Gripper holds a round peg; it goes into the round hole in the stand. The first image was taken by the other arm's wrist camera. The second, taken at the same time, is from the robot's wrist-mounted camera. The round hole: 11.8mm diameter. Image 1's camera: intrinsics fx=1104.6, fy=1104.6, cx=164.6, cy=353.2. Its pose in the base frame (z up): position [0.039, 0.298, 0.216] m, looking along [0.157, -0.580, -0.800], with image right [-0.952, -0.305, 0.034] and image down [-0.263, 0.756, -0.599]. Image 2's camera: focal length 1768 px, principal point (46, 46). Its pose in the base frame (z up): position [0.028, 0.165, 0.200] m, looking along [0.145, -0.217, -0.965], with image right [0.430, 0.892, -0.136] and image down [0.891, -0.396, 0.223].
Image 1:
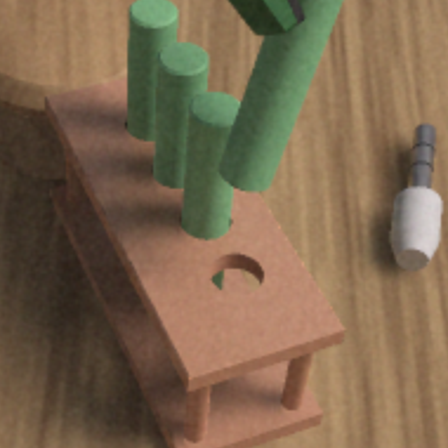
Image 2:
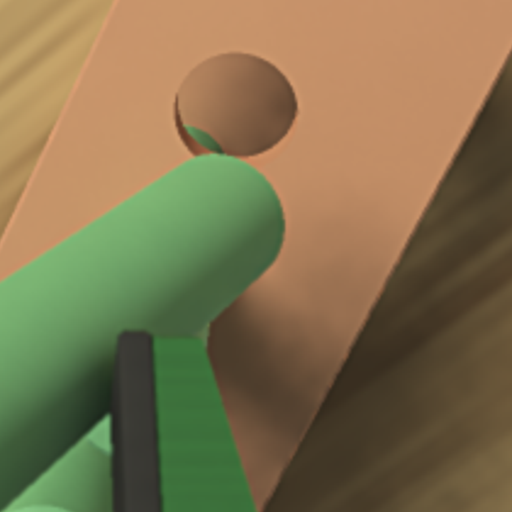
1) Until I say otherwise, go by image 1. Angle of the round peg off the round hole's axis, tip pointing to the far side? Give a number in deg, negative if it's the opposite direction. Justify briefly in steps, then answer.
If it were straight, the round peg would be seen about 46° from end-on
It's seen about 60° from end-on
Its back end leans 60 - 46 = 14° to the far side, so its tip points to the near side
Answer: -14
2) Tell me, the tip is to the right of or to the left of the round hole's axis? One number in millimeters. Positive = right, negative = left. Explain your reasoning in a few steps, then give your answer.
Tip at (243, 177), round hole at (236, 274)
Gap along the axis ≈ 27.4 mm
Pushed straight in, it lands at (232, 270)
Its miss has a component of 5.0 px left
Scale that way ≈ 4.63 px/mm
Offset = 5.0 / 4.63 = 1.1 mm
Answer: -1.1
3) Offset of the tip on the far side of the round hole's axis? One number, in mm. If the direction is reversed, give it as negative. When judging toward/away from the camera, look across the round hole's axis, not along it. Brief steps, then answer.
Image 1: tip at (243, 177), round hole at (236, 274)
Image 2: tip at (222, 218), round hole at (235, 112)
Let g be the gap along the axis, d the offset away from image 1's camera, and s the offset to the right in image 1
s ≈ -1.1 mm
In image 1 it looks 18.9 mm out along the axis: 0.66 g + 0.75 d = 18.9
In image 2 it looks 0.0 mm across the axis (right is positive): -0.75 d - 0.66 s = 0.0
Solving: g = 27.5 mm, d = 1.0 mm
Answer: 1.0
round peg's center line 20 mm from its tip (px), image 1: (276, 88)
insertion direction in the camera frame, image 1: [-0.03, 0.60, 0.80]
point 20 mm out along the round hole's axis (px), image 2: (228, 174)
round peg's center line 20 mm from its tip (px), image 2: (127, 291)
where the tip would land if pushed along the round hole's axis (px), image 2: (233, 127)
